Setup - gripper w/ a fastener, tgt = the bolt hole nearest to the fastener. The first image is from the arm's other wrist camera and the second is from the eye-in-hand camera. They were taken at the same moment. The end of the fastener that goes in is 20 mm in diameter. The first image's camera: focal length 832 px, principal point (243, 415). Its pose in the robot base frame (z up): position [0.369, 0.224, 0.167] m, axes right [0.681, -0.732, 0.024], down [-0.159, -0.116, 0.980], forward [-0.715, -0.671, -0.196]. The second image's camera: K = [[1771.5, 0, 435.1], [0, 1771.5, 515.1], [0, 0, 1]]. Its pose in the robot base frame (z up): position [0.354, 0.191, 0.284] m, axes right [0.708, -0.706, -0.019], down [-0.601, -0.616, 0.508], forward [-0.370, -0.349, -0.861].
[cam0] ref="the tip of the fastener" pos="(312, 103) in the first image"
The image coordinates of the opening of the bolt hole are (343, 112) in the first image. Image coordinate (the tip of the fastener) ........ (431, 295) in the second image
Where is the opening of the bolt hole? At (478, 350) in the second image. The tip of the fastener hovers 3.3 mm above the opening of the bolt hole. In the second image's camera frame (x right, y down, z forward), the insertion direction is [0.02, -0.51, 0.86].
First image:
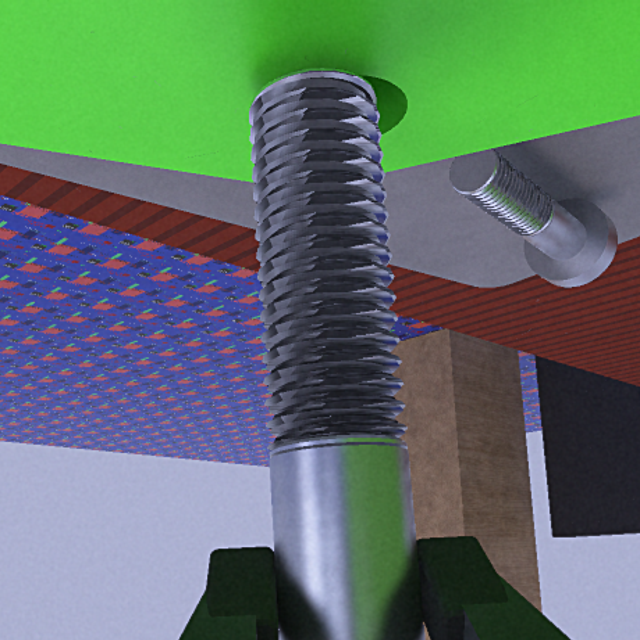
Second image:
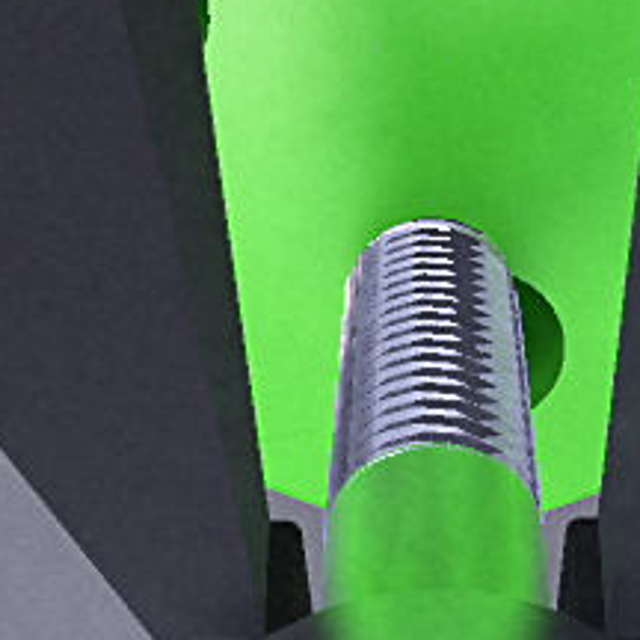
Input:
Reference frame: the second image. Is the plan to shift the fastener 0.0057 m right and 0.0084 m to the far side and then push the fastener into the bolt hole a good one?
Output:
Yes. It's already straight, so go ahead.
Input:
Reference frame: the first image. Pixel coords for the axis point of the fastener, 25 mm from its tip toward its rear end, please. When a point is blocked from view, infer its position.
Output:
(323, 256)
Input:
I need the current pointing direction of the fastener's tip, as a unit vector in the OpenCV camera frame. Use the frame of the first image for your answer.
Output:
[-0.05, -0.98, 0.20]
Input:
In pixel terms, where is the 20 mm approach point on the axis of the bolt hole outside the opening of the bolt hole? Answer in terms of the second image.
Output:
(478, 428)
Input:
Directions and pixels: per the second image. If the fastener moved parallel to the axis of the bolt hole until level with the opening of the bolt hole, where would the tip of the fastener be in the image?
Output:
(431, 284)
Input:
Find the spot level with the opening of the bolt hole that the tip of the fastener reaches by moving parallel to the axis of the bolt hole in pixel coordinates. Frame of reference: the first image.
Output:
(311, 83)
